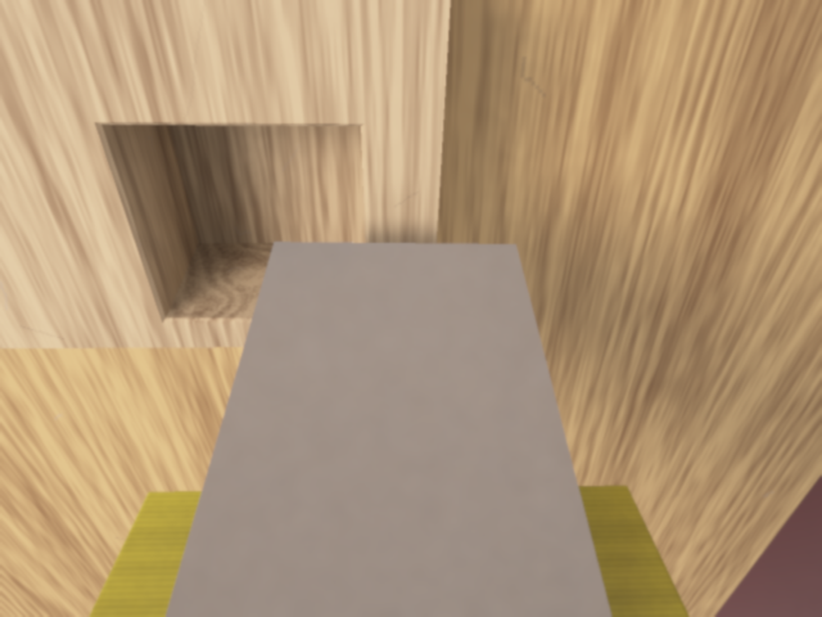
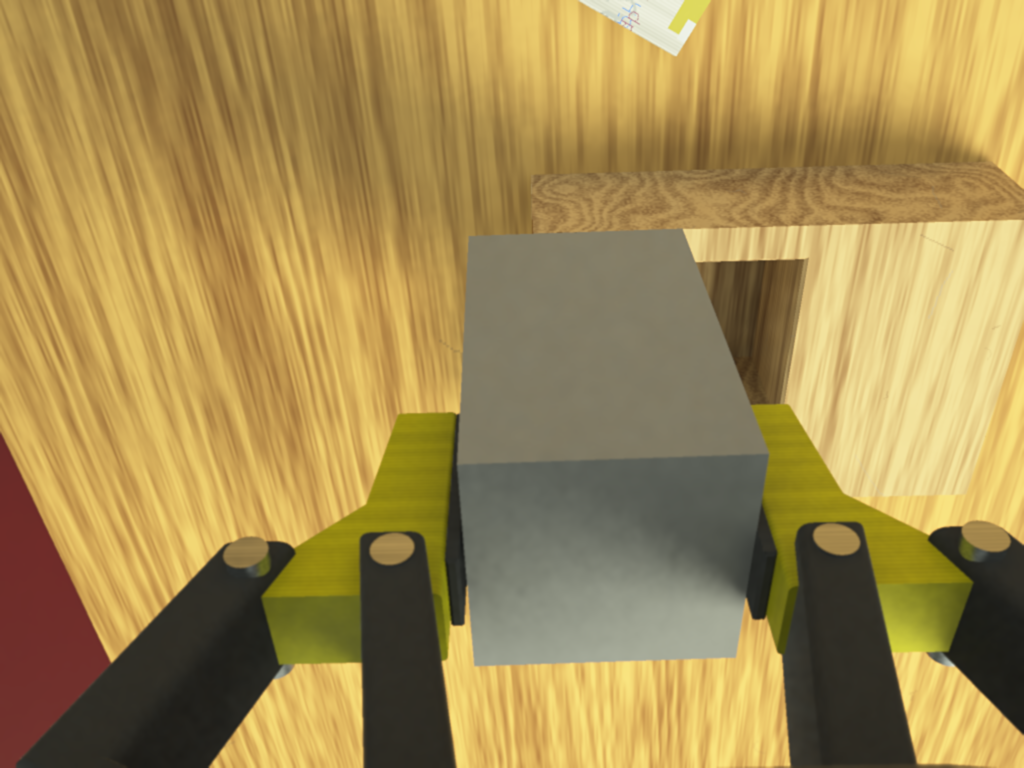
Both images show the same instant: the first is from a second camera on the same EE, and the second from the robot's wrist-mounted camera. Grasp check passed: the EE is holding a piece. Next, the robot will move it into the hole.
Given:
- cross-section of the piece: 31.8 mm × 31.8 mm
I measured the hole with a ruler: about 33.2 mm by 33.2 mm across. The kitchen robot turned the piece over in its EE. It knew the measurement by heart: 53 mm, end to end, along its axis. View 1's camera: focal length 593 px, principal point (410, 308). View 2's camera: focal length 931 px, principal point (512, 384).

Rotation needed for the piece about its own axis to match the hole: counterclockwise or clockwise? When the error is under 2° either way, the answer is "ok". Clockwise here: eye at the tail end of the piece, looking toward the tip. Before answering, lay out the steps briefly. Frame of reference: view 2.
Across its tip, its midline runs from (474, 327) to (675, 320)
Matched to the hole, that would run from (474, 327) to (675, 320)
So it's rolled about 0°
Final answer: ok
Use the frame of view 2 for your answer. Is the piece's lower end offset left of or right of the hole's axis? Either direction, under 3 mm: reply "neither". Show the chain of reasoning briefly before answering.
Tip at (574, 324), hole at (693, 349)
Gap along the axis ≈ 8.9 mm
Pushed straight in, it lands at (571, 296)
Its miss has a component of 108.7 px left
Scale that way ≈ 5.97 px/mm
Offset = 108.7 / 5.97 = 18.2 mm
Final answer: left
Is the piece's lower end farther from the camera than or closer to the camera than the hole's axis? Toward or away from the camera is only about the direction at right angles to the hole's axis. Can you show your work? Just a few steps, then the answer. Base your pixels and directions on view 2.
View 2: tip at (574, 324), hole at (693, 349)
View 1: tip at (395, 331), hole at (251, 235)
Let g be the gap along the axis, d the offset away from view 2's camera, and s the offset to the right in view 2
s ≈ -18.2 mm
In view 2 it looks -9.1 mm out along the axis: 0.56 g + 0.82 d + 0.08 s = -9.1
In view 1 it looks 6.9 mm out along the axis: 0.58 g - 0.66 d + 0.47 s = 6.9
Solving: g = 9.0 mm, d = -15.5 mm
Final answer: closer
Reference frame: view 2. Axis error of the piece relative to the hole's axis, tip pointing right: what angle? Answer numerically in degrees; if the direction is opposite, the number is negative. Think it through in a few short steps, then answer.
Tip at (574, 324)
50 mm back along its center line: (606, 551)
If it were straight, that would be at (598, 551)
The difference has a component of 7.2 px right
At about 8.77 px/mm, that's 7.2 / 8.77 = 0.8 mm
Its tail end leans asin(0.8 / 50) = 1° that way, so its tip points left
Final answer: -1
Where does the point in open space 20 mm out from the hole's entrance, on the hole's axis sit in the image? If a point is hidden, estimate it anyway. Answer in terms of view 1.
(222, 327)
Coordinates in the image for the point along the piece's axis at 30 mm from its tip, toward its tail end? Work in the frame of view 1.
(392, 516)
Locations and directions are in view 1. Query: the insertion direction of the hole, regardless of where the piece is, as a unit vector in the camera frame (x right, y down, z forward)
[-0.03, -0.65, 0.76]
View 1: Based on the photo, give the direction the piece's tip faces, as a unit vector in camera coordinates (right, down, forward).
[-0.01, -0.65, 0.76]
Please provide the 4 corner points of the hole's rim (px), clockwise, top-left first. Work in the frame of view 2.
(599, 266), (805, 260), (777, 423), (595, 428)
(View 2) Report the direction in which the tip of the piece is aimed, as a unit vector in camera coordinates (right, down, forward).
[-0.02, -0.57, 0.82]
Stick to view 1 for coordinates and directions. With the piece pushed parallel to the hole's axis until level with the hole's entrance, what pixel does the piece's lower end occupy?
(394, 294)
